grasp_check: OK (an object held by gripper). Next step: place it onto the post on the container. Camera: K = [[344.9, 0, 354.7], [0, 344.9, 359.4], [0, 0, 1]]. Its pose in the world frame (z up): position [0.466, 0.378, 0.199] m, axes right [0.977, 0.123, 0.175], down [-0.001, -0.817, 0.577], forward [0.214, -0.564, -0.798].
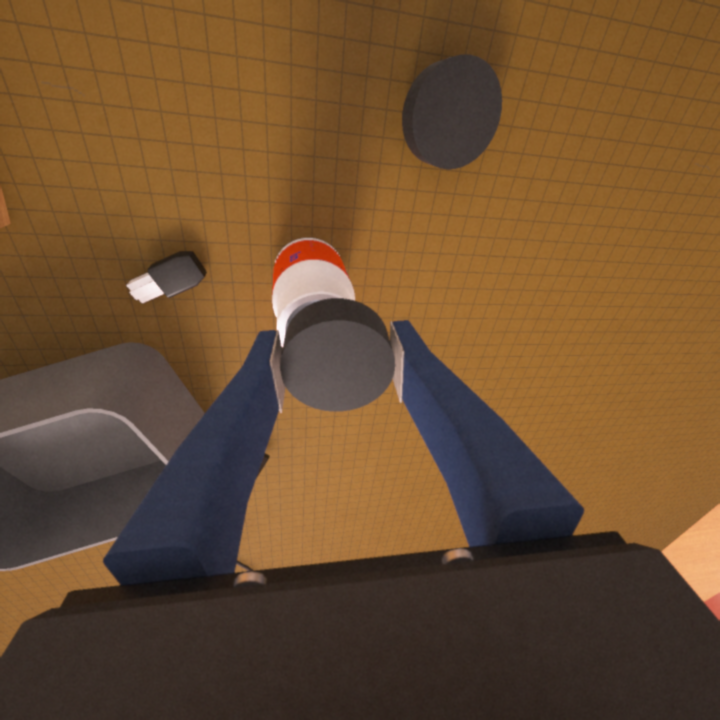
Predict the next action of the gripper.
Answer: Tilt the object's rear end 6.0° right, pivoting on its leading end. Shift the object 6 mm left. Then slide it straight on.
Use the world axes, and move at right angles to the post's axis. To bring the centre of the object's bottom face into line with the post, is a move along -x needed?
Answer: yes
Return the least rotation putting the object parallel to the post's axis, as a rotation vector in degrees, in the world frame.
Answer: [-1, 6, 0]
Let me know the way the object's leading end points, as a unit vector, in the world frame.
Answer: [0.10, 0.03, -0.99]
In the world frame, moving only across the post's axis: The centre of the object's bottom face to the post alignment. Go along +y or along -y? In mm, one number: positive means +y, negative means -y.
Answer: -1
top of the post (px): [319, 331]
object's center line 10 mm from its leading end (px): [337, 359]
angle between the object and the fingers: 4.9°
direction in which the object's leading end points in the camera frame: [-0.07, -0.59, 0.80]
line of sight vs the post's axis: 31.1°
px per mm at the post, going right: 2.3
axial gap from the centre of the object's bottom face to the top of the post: 13 mm
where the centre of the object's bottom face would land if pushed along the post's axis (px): [333, 328]
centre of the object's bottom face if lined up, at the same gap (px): [322, 347]
